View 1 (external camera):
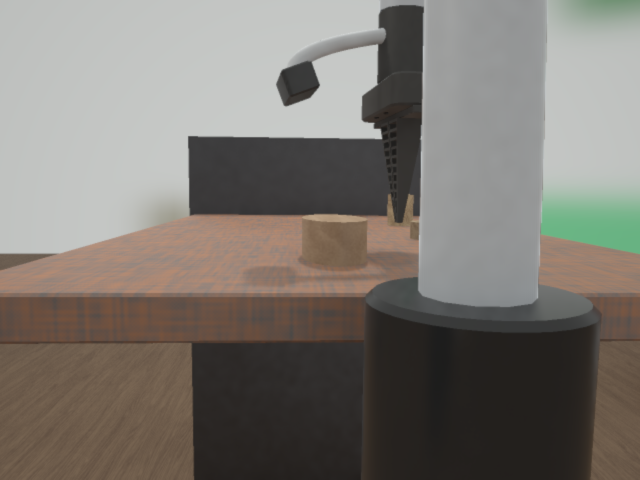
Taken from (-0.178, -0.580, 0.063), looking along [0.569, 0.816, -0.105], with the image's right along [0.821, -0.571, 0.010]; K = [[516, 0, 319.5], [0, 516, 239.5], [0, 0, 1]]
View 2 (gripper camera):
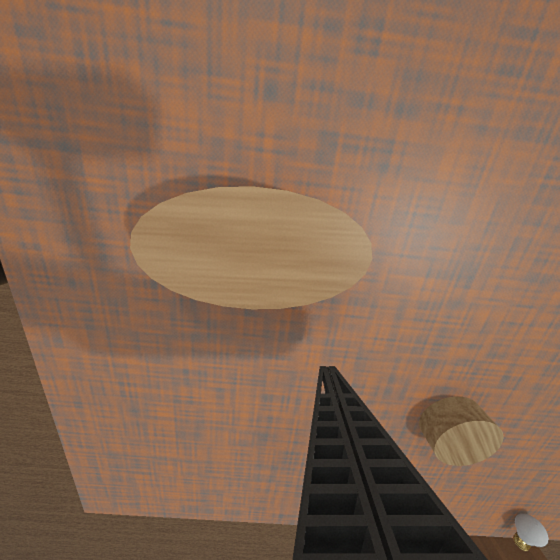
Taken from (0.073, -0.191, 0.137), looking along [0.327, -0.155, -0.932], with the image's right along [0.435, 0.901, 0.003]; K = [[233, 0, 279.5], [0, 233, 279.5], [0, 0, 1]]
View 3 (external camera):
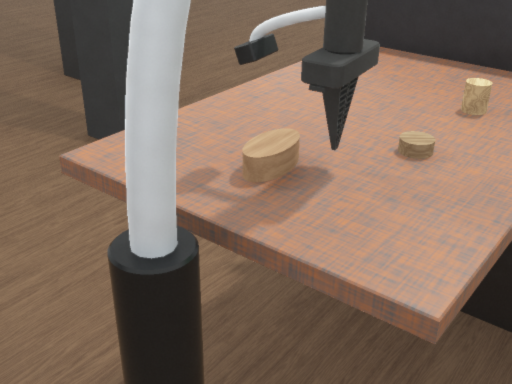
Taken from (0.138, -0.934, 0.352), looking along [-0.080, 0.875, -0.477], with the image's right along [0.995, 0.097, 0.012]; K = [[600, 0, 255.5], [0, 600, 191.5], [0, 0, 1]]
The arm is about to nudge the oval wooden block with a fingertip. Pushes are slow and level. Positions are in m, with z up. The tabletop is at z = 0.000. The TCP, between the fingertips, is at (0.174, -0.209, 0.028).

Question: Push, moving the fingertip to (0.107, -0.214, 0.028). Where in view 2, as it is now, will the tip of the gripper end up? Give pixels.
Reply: (268, 278)

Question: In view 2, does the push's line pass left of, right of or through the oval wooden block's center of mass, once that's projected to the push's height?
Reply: Through it

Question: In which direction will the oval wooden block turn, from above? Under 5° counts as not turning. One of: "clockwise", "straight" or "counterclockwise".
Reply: straight
